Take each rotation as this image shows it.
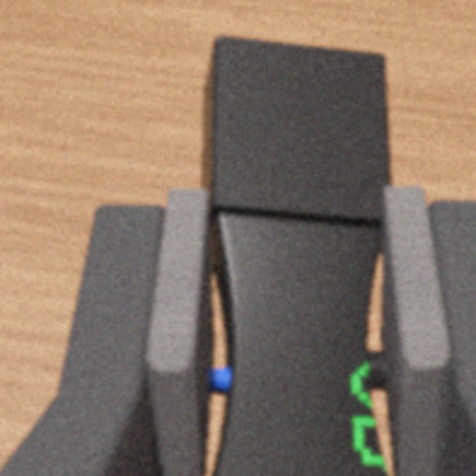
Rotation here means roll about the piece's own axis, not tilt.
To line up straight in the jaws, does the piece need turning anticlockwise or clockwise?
Anticlockwise
